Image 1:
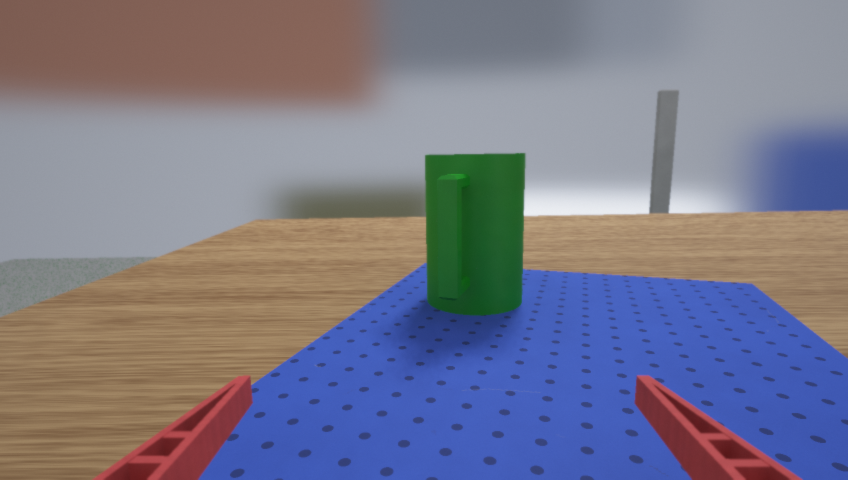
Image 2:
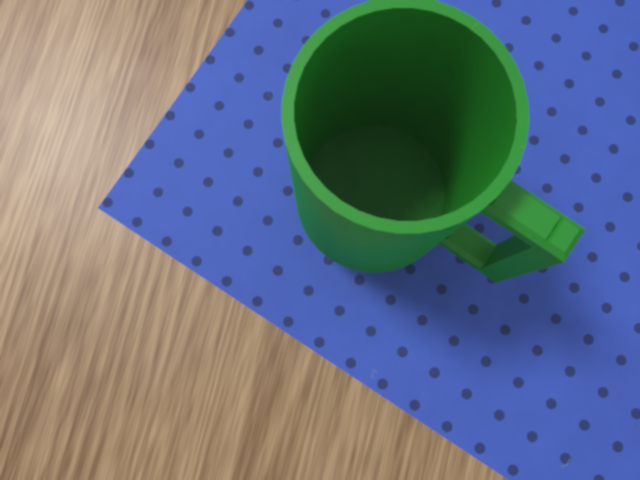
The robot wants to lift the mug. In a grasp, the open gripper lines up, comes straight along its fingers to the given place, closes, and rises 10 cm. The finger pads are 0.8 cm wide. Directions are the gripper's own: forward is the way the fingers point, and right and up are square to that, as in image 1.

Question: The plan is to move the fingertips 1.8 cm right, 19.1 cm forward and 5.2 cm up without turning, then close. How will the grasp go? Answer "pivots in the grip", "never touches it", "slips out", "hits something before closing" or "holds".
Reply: slips out

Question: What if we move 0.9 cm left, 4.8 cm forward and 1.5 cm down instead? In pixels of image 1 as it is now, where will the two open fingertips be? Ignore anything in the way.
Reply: (284, 362) and (552, 361)

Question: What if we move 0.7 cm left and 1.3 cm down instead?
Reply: (231, 435) and (606, 437)

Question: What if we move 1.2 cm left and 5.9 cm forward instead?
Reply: (282, 312) and (538, 311)

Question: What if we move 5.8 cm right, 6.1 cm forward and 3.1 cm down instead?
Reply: (465, 384) and (715, 384)

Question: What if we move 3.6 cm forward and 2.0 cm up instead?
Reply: (290, 277) and (592, 275)

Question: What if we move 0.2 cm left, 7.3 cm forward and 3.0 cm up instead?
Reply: (313, 229) and (557, 226)

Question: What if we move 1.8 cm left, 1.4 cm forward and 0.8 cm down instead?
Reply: (213, 389) and (549, 389)
